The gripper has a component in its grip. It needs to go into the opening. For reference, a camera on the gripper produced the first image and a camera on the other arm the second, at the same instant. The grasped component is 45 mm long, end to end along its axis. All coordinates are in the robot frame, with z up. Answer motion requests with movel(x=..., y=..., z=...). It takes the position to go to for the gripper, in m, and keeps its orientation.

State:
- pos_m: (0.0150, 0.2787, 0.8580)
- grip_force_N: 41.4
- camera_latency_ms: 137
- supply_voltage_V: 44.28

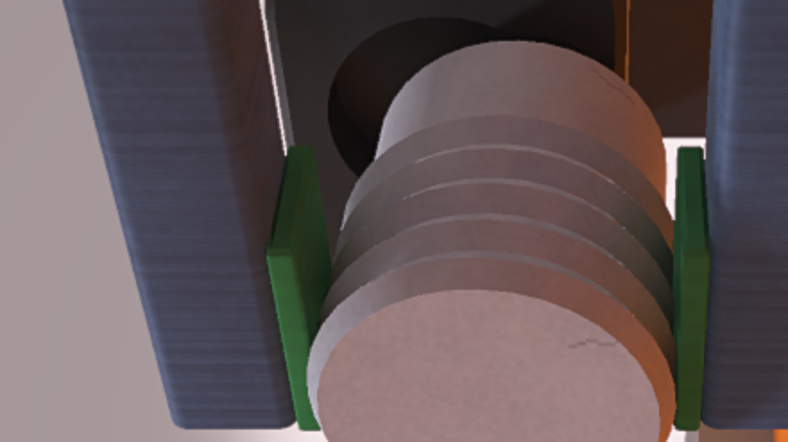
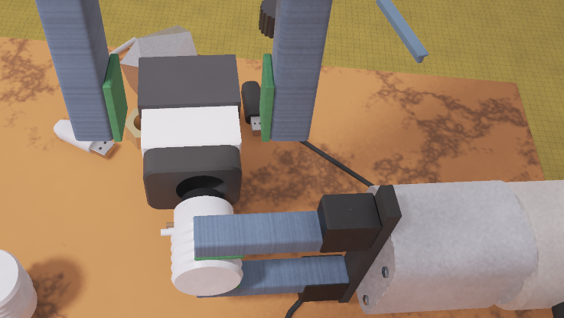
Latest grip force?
41.4 N
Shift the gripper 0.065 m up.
movel(x=0.0150, y=0.2787, z=0.9230)
